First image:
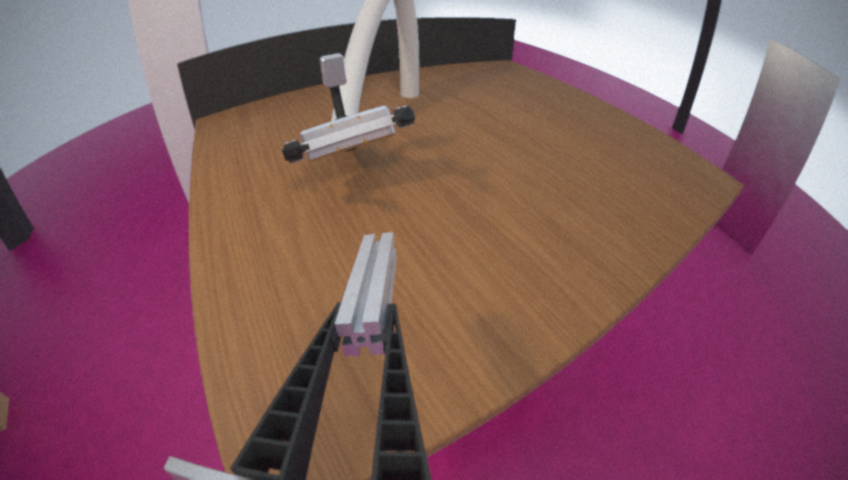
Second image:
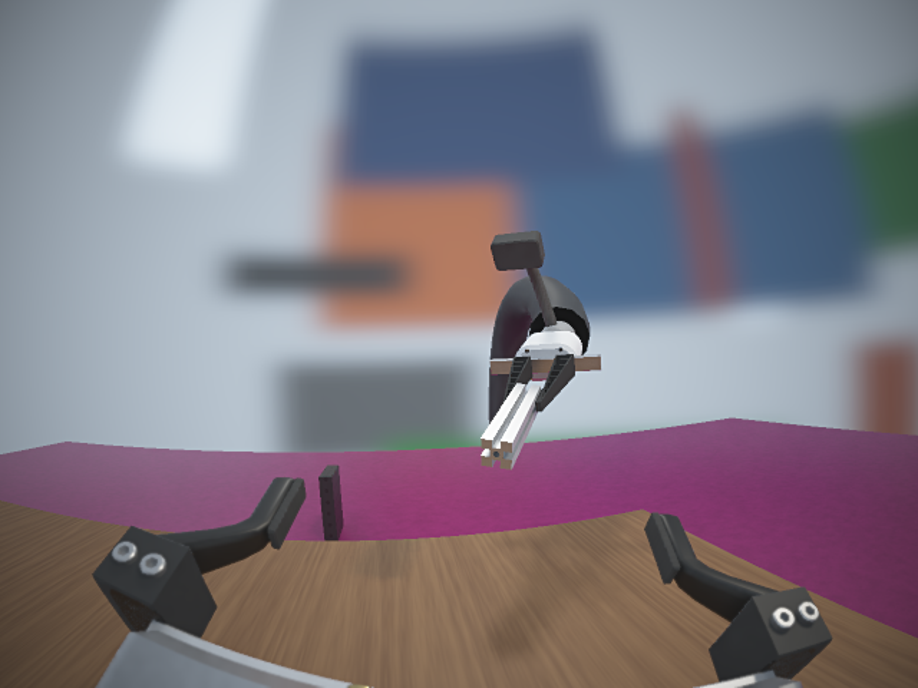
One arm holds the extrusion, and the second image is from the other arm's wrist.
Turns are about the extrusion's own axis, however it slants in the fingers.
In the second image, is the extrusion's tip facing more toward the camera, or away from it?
Toward

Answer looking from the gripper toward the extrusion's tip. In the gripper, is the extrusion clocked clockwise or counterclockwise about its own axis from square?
Counterclockwise
